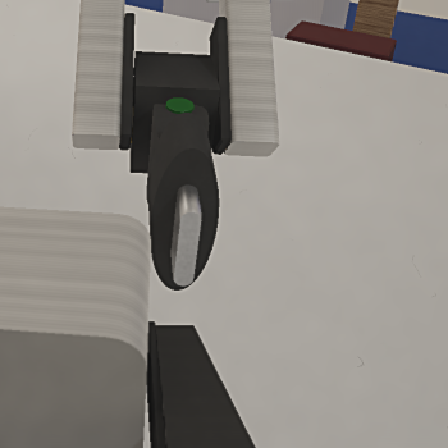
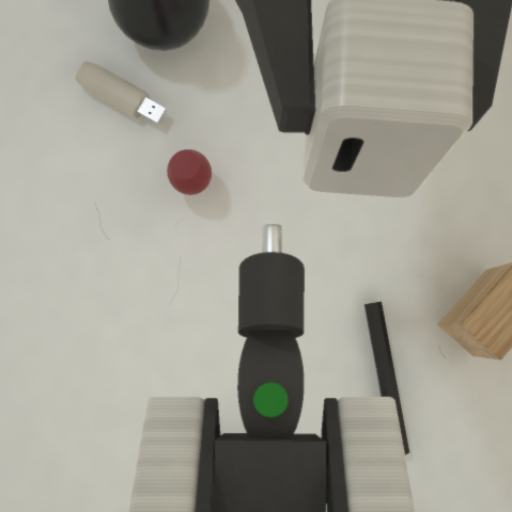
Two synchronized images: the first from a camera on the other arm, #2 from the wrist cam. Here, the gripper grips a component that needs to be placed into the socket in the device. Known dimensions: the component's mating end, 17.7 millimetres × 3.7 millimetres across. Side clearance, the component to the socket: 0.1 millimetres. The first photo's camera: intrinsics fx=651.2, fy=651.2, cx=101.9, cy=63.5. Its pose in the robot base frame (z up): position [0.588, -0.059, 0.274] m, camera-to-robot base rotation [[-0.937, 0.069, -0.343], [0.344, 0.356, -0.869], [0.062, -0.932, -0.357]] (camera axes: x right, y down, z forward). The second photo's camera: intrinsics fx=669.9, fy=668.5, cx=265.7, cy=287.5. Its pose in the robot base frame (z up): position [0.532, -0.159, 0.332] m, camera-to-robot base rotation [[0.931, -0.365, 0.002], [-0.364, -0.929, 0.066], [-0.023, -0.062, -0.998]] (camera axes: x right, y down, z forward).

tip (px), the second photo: (271, 234)
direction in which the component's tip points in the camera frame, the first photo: [-0.03, 0.44, -0.89]
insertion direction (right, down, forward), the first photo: [-0.09, 0.45, -0.89]
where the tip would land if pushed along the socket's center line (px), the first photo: (189, 323)

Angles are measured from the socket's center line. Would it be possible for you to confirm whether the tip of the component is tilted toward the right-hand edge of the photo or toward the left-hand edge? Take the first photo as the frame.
It is tilted toward the right-hand edge.

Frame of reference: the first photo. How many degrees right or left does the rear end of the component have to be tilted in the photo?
3.1° right.
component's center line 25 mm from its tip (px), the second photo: (270, 364)
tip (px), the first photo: (187, 250)

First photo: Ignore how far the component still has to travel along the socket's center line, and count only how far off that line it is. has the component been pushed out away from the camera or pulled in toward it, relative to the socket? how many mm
pushed out away from the camera, 3.5 mm
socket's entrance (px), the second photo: (347, 155)
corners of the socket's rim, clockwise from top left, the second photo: (343, 137), (365, 138), (350, 172), (330, 170)
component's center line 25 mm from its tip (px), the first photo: (177, 166)
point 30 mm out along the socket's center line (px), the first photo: (116, 180)
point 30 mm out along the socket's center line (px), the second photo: (340, 309)
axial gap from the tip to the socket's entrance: 15.8 mm
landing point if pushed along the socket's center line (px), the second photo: (277, 157)
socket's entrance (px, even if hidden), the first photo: (103, 301)

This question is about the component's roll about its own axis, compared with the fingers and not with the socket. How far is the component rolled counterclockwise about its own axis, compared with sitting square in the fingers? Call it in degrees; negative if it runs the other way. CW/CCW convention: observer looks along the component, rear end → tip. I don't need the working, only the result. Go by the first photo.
0.0
